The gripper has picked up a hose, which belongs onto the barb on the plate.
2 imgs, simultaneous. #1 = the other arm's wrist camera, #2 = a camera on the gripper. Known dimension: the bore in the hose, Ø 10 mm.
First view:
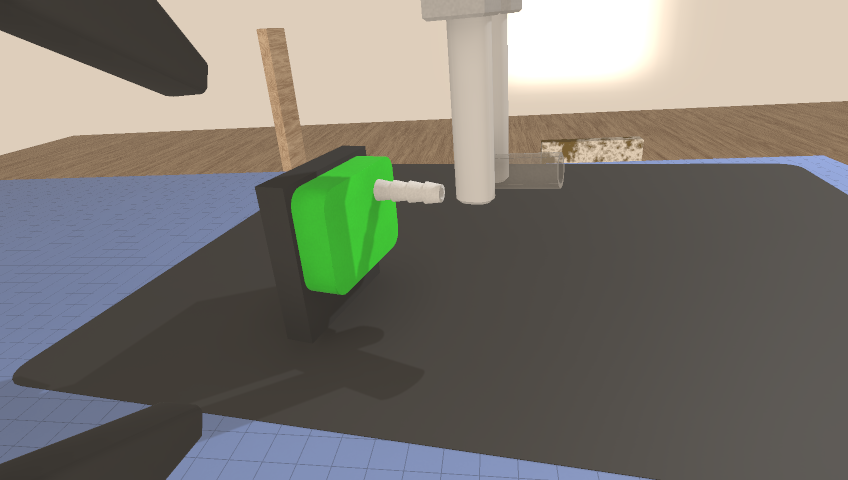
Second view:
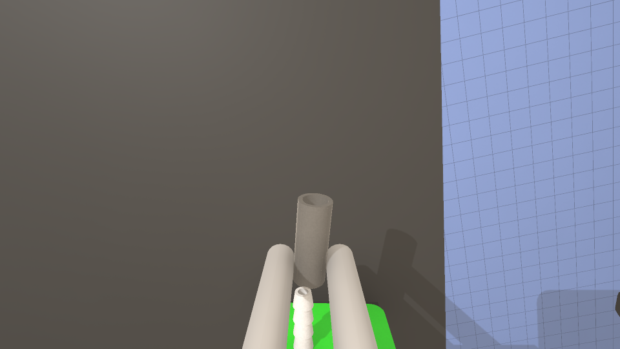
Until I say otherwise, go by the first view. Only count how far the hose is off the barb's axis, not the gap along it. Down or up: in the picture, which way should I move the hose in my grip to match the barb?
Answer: down
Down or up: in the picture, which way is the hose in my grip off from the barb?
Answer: up
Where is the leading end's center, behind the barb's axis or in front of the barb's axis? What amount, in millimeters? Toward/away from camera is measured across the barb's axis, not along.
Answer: 6.0 mm in front
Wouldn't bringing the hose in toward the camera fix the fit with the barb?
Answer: No
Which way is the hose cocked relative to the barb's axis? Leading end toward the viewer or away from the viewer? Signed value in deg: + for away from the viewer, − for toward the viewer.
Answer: 5.4
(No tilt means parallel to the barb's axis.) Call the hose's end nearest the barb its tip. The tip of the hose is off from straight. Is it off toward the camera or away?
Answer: away
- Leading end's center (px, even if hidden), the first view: [470, 171]
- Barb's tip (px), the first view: [441, 193]
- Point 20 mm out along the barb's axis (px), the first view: [488, 196]
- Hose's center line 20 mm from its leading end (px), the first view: [520, 170]
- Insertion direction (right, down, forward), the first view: [-0.93, -0.09, 0.35]
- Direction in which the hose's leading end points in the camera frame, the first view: [-0.90, -0.05, 0.44]
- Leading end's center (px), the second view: [308, 278]
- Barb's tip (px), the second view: [303, 291]
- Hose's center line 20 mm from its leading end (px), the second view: [312, 235]
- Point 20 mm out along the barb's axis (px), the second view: [302, 251]
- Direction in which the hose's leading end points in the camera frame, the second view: [-0.07, 0.94, 0.32]
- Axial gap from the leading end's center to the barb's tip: 13.6 mm
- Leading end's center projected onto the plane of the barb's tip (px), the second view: [308, 307]
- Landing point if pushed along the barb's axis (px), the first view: [438, 170]
